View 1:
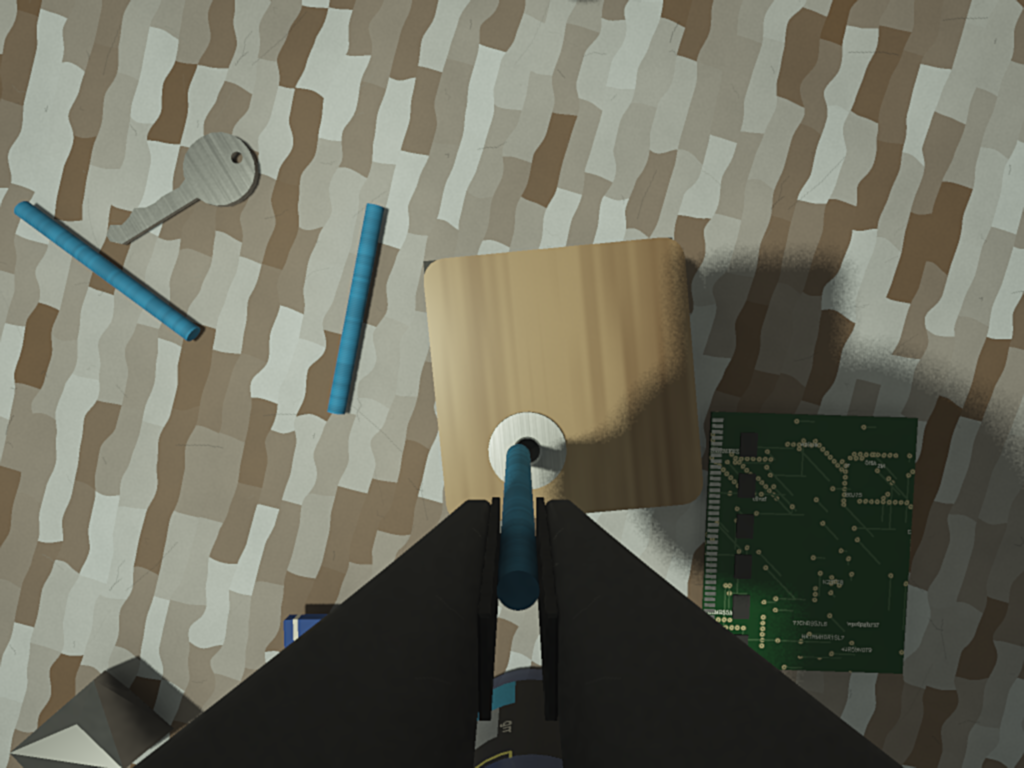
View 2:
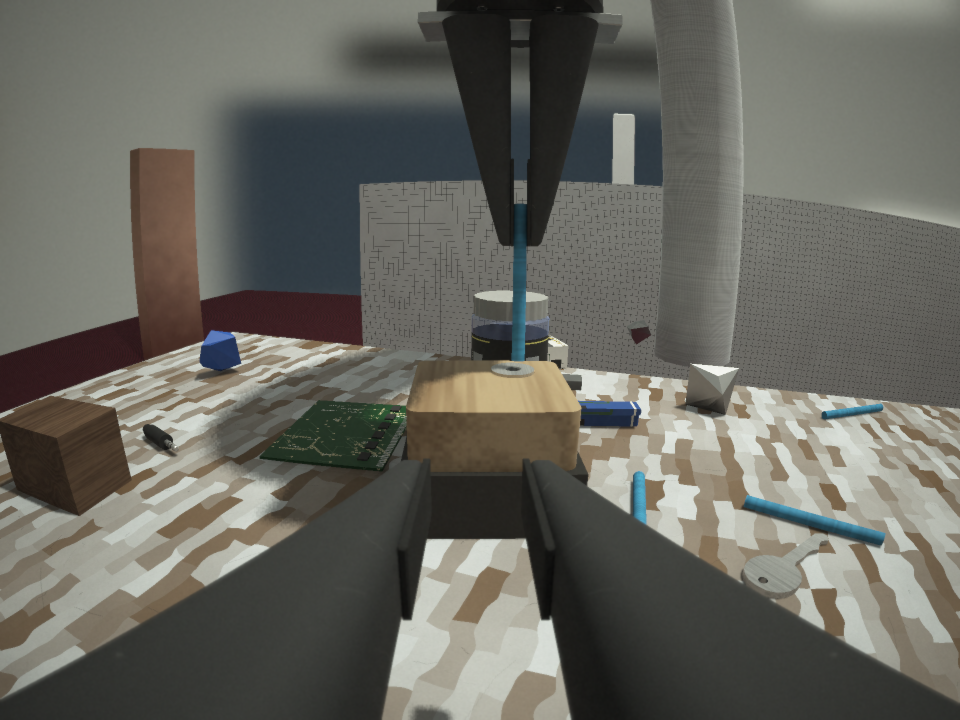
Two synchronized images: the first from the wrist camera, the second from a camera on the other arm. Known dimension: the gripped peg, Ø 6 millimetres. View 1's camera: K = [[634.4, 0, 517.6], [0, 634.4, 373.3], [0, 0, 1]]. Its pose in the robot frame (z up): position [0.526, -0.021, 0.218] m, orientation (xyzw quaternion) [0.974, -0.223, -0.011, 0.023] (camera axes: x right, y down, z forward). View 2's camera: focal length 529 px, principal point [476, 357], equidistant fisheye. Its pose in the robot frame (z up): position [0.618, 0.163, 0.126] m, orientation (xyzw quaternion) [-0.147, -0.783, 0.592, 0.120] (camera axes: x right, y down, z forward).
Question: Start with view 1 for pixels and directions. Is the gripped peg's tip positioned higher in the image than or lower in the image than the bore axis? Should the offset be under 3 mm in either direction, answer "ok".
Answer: ok
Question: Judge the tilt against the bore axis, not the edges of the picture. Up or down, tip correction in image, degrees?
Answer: Down 5°
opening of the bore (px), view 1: [527, 451]
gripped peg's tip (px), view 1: [518, 455]
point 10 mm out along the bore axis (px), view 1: [527, 458]
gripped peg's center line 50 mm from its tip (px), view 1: [518, 532]
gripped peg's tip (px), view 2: [518, 360]
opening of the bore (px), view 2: [512, 368]
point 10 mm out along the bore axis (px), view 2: [513, 347]
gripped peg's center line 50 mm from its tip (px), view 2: [520, 250]
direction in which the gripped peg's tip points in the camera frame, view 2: [-0.01, 0.98, 0.18]
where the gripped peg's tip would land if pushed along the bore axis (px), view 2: [517, 368]
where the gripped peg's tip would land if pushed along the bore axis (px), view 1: [518, 453]
